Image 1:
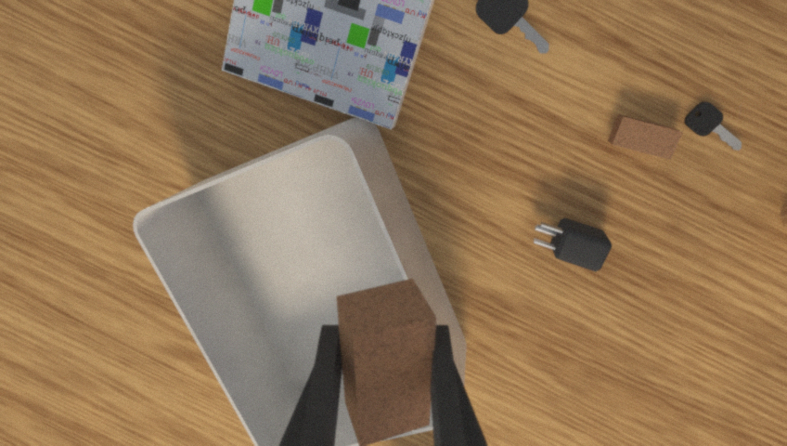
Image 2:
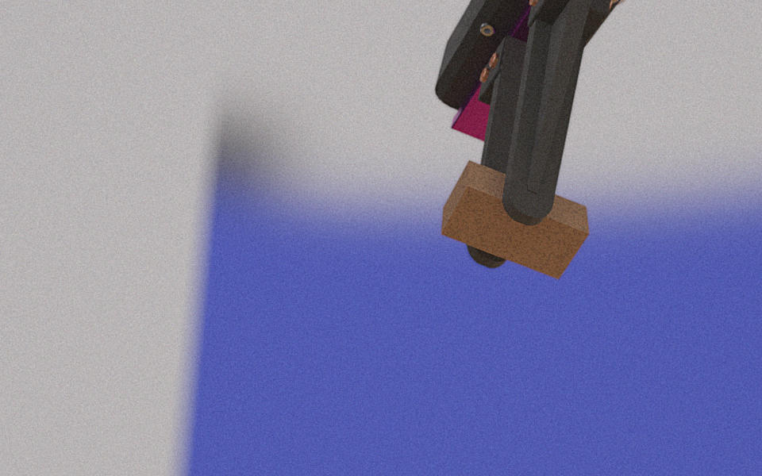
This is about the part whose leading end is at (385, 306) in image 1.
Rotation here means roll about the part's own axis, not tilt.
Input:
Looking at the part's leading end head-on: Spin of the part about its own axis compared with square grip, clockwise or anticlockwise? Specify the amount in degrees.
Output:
Anticlockwise, 20 degrees
